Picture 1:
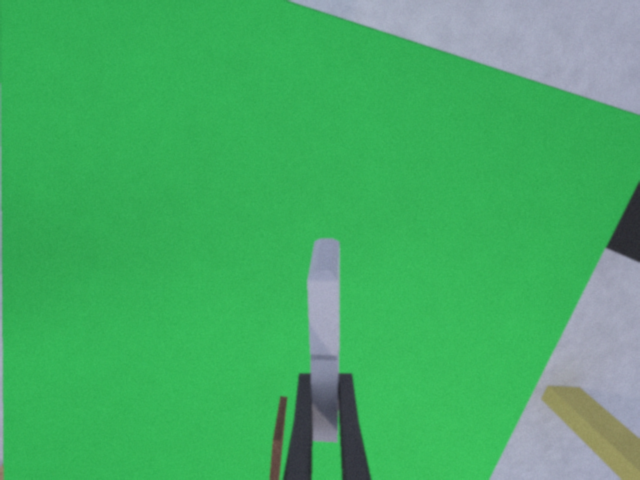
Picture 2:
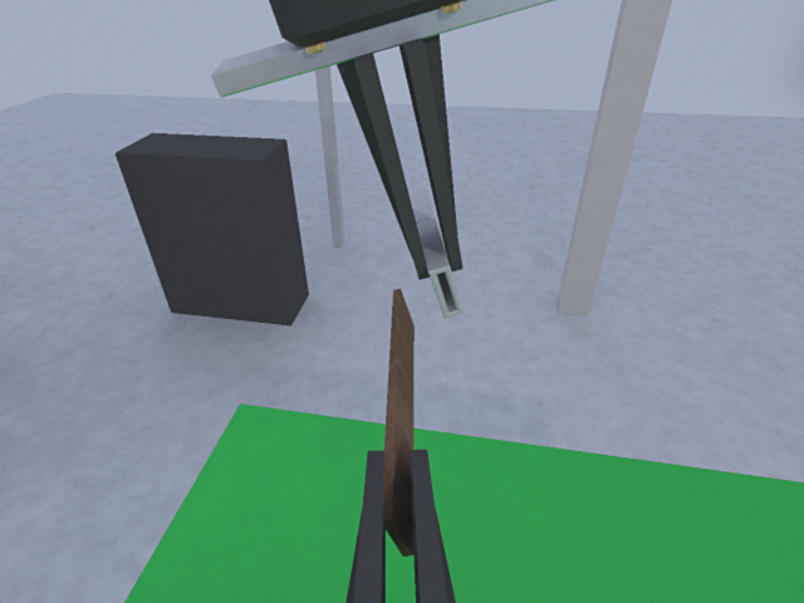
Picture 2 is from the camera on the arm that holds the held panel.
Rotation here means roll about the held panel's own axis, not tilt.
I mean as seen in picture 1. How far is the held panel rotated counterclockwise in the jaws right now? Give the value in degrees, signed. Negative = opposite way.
-15.4

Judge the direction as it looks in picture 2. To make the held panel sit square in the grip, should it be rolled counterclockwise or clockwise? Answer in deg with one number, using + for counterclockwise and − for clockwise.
-15.4
